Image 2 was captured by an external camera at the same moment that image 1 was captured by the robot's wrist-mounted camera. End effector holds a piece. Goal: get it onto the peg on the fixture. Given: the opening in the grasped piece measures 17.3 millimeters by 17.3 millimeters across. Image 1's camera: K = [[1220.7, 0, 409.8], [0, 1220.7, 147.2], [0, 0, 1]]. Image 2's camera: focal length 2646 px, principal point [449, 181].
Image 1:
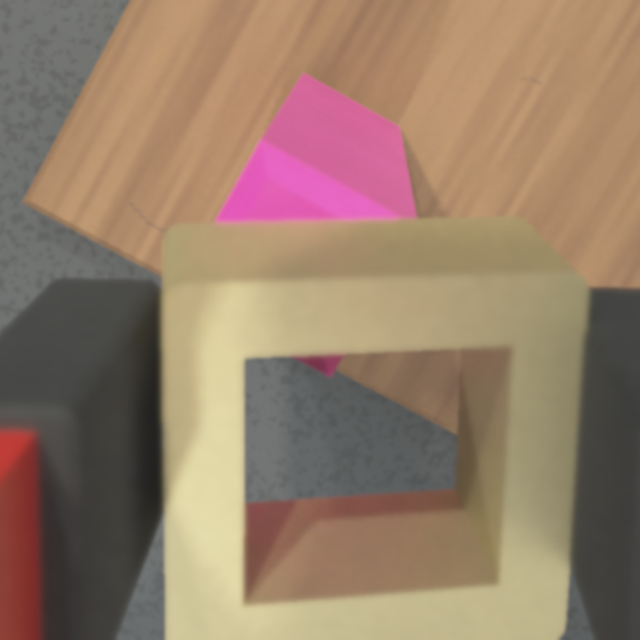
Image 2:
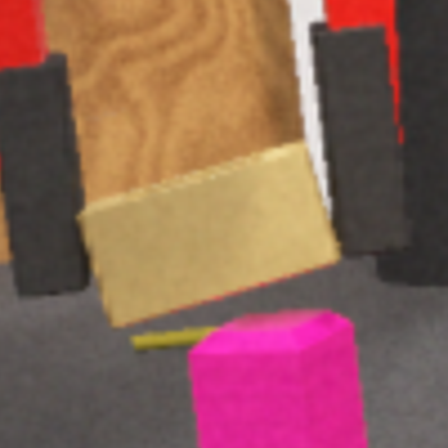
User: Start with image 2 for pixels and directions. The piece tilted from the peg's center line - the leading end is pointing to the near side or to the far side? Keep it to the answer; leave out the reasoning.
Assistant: near side
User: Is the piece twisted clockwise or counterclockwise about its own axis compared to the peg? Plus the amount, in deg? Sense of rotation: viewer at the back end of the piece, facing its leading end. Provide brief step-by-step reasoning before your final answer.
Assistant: Across its leading end, its midline runs from [115, 318] to [338, 252]
Matched to the peg, that would run from [131, 309] to [326, 260]
So it's rolled about 28° counterclockwise
Answer: 28° counterclockwise
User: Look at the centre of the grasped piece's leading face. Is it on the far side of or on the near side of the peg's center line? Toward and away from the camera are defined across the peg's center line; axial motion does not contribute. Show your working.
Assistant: Image 2: leading end at [227, 285], peg at [269, 321]
Image 1: leading end at [347, 391], peg at [294, 266]
Let g be the gap along the axis, d the offset away from image 2's camera, and s the offset to the right in image 2
s ≈ -4.3 mm
In image 2 it looks 4.8 mm out along the axis: 0.98 g + 0.18 d = 4.8
In image 1 it looks 8.1 mm out along the axis: 0.25 g + 0.94 d + 0.22 s = 8.1
Solving: g = 3.3 mm, d = 8.7 mm
Answer: far side
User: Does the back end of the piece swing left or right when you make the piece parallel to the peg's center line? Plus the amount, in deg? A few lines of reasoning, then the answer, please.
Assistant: Leading end at [227, 285]
10 mm back along its center line: [202, 204]
If it were straight, that would be at [216, 201]
The difference has a component of 14.1 px left
At about 8.58 px/mm, that's 14.1 / 8.58 = 1.6 mm
Its back end leans asin(1.6 / 10) = 9° that way, so its leading end points right
Answer: 9° right
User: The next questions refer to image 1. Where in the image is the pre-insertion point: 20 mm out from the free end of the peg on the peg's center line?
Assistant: [274, 346]
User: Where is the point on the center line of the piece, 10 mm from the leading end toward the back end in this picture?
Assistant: [369, 452]
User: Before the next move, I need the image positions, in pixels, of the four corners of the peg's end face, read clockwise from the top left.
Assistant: [268, 178], [383, 242], [320, 352], [205, 291]
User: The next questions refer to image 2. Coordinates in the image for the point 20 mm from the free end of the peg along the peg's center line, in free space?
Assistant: [247, 149]
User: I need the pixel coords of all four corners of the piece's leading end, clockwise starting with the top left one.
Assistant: [120, 307], [333, 244], [342, 261], [110, 331]
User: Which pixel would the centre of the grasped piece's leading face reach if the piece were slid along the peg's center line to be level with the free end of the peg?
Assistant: [230, 313]
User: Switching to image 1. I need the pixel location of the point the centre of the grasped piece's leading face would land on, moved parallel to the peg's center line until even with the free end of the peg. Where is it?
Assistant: [348, 377]
